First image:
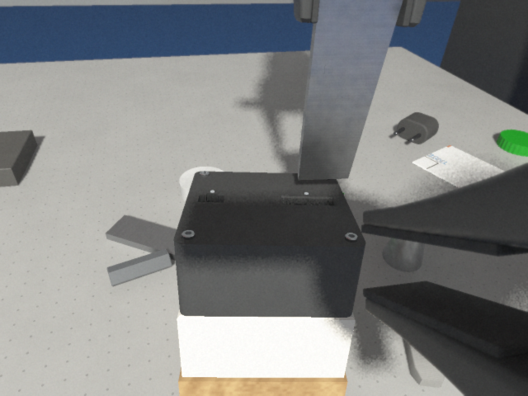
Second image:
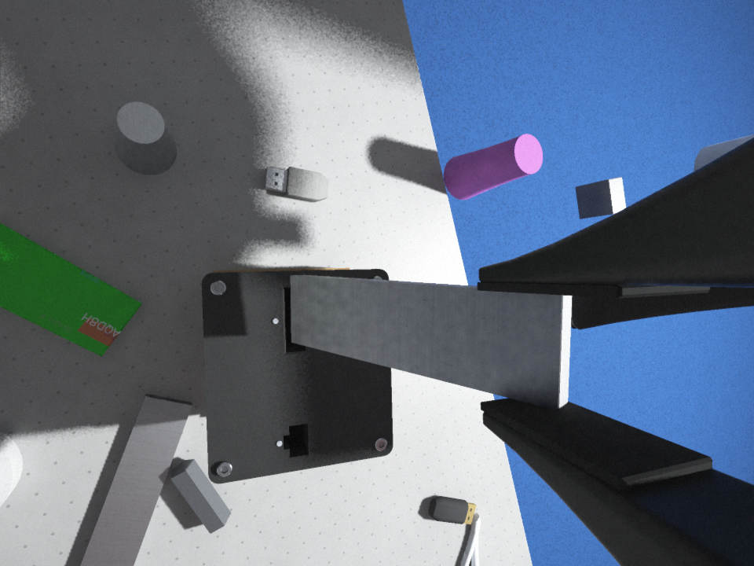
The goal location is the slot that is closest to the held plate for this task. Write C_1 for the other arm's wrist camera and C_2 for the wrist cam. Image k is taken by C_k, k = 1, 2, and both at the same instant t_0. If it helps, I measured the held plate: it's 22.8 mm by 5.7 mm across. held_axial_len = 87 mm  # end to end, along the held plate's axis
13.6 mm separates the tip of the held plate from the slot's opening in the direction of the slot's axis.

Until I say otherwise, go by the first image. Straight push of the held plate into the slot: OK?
Not yet. Swing the held plate's back end 2 deg left and 31 deg farther from the camera, pivoting on its tip. Shift the held plate 5.2 mm left and 1.5 mm closer to the camera. Then push it straight in.
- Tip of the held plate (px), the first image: (322, 174)
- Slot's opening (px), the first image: (308, 200)
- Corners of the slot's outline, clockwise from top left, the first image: (282, 196), (332, 197), (335, 205), (283, 203)
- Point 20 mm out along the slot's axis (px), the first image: (312, 161)
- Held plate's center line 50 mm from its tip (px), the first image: (339, 91)
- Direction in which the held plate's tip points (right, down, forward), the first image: [0.01, 0.53, 0.85]
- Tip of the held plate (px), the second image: (297, 308)
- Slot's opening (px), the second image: (295, 319)
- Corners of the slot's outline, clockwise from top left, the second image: (284, 287), (304, 287), (306, 351), (286, 352)
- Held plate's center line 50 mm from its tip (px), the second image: (413, 326)
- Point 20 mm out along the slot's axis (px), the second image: (301, 325)
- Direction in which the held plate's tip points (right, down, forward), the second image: [-0.74, -0.05, 0.67]
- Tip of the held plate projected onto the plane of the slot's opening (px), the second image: (293, 305)
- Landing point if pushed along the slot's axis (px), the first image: (319, 200)
